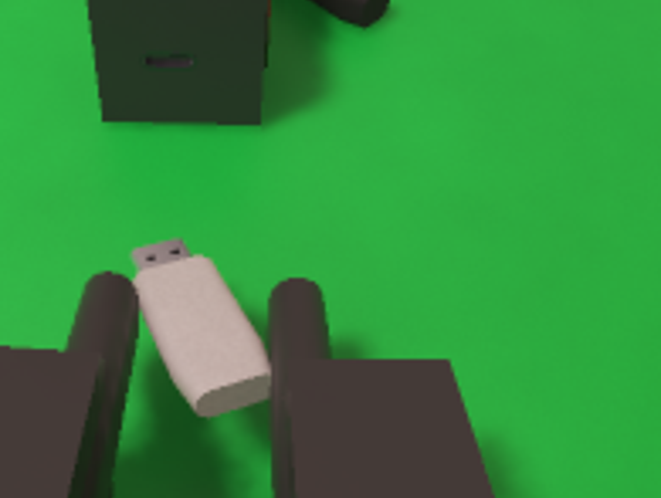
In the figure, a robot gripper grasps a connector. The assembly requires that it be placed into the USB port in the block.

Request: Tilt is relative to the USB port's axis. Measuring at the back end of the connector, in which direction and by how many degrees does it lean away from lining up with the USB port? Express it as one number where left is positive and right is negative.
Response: -20°
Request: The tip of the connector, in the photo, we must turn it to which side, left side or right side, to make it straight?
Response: right
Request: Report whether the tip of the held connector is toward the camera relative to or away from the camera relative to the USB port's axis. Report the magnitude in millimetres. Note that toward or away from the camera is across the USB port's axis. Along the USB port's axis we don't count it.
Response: away, 1 mm
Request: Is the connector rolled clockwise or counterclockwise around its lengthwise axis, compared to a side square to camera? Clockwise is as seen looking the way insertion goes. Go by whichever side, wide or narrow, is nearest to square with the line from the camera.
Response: clockwise
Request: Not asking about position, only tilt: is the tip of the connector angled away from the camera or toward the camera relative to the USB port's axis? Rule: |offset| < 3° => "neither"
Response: away
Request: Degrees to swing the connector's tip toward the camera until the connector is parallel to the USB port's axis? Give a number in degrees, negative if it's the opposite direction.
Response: 21
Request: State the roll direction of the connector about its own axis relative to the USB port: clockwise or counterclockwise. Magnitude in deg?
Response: 0°
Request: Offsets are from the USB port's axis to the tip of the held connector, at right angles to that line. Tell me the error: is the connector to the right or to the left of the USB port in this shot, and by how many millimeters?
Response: To the right, 1 millimeter
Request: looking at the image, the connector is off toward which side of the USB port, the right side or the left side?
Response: the right side
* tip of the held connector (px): (157, 248)
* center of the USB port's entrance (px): (168, 61)
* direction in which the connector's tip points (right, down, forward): [-0.37, -0.44, 0.82]
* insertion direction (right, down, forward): [0.02, -0.72, 0.69]
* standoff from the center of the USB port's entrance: 40 mm
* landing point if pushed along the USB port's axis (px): (175, 66)
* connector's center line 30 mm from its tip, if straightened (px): (140, 439)
